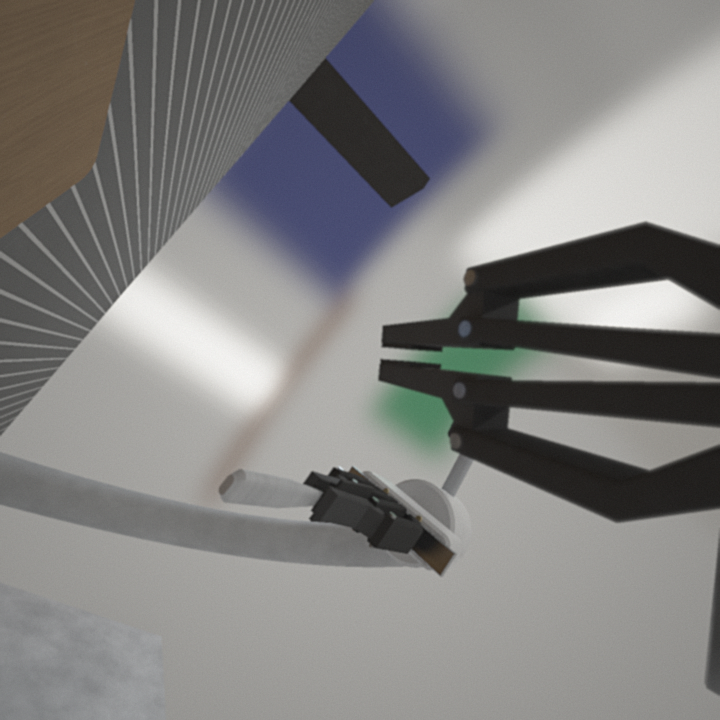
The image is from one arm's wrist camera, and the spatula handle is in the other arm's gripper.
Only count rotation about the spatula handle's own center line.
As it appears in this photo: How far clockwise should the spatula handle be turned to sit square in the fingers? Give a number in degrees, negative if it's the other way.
-7
